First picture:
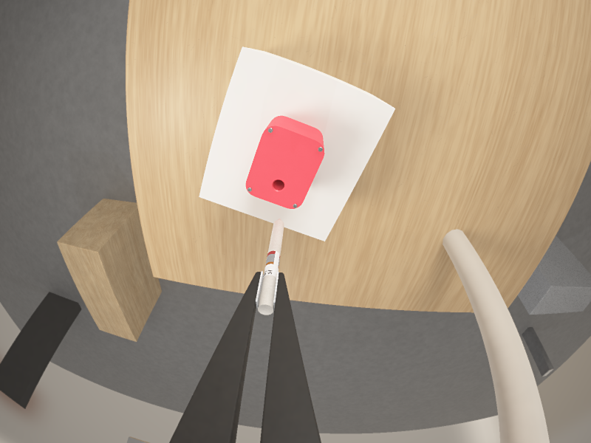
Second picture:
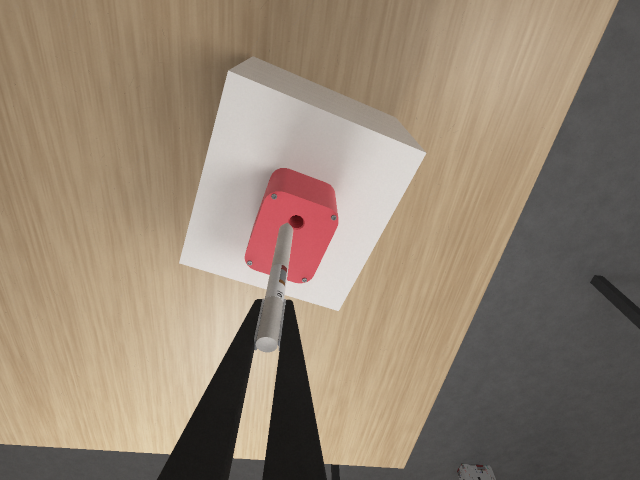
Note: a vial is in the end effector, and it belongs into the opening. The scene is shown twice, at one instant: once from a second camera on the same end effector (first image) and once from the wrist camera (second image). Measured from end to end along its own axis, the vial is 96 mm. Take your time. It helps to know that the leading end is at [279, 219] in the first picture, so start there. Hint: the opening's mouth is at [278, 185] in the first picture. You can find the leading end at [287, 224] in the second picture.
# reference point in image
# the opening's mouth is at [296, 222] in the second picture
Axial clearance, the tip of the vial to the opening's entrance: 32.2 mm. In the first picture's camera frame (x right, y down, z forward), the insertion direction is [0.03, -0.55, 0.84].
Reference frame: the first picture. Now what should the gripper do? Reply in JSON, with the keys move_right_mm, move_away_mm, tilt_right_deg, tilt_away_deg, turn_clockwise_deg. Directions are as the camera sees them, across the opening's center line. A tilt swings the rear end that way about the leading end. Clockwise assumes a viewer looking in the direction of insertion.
{"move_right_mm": -7.6, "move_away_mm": -14.2, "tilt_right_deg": -1, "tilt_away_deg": 2, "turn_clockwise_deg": 0}
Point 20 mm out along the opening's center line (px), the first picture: [275, 195]
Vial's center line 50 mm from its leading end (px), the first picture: [273, 257]
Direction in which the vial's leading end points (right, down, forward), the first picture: [0.01, -0.53, 0.85]
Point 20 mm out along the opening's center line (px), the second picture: [295, 236]
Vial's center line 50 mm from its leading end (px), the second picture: [278, 273]
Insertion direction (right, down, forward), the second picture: [-0.02, -0.51, 0.86]
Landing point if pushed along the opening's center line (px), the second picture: [290, 202]
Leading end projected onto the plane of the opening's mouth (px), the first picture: [283, 201]
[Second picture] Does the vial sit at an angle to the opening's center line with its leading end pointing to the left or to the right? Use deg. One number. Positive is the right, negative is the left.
1
